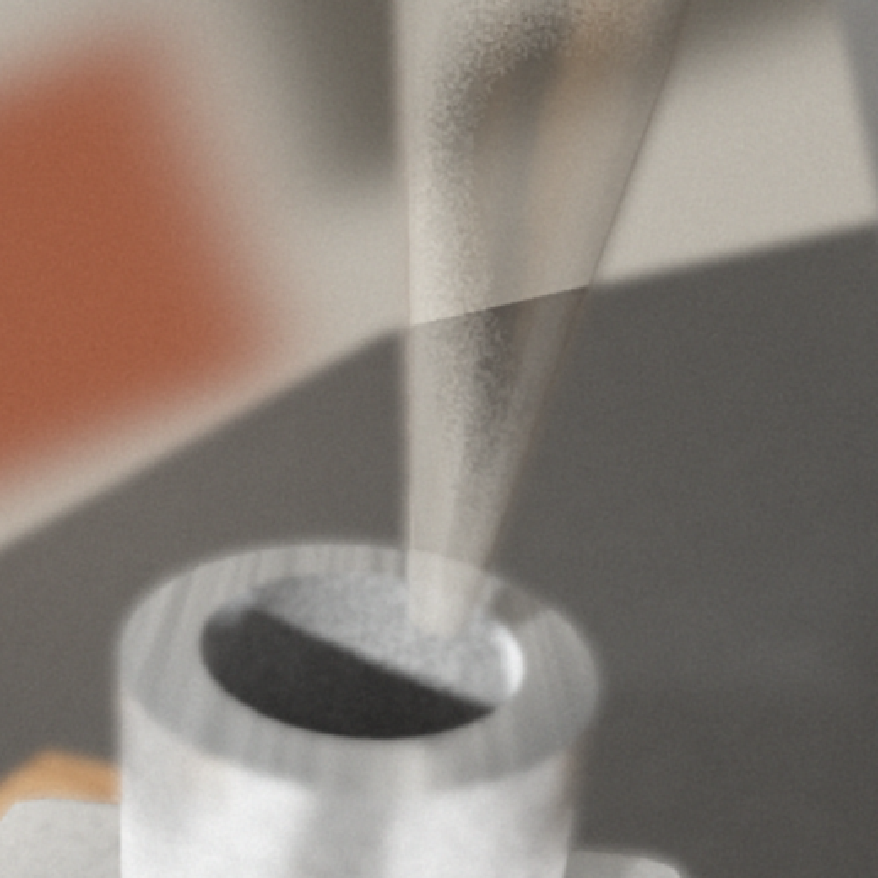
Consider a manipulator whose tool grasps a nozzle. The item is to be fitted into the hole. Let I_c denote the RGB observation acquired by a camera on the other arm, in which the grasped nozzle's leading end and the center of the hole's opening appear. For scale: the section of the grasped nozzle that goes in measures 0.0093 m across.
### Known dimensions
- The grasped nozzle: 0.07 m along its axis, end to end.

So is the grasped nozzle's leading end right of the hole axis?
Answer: Yes
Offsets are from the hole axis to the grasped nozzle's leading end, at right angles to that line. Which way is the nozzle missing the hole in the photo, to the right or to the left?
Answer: It's missing it to the right.
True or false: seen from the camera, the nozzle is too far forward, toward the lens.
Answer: True
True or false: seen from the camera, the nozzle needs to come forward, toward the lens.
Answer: False
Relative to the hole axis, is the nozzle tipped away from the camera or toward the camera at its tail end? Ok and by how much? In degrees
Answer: Away, 2°
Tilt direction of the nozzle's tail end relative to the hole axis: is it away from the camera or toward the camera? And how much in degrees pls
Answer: Away, 2°
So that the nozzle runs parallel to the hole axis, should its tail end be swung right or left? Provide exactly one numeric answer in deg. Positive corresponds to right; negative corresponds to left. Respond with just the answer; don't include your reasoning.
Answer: -2
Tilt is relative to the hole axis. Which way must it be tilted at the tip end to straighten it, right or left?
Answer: right
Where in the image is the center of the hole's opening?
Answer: (361, 646)
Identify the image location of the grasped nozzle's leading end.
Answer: (439, 622)
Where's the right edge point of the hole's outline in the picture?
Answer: (522, 663)
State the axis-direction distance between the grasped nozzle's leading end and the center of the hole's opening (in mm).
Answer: 2.1 mm
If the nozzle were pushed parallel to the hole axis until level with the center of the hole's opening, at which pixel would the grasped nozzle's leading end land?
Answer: (432, 678)
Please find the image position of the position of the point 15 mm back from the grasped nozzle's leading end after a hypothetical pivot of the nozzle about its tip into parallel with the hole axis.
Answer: (501, 126)
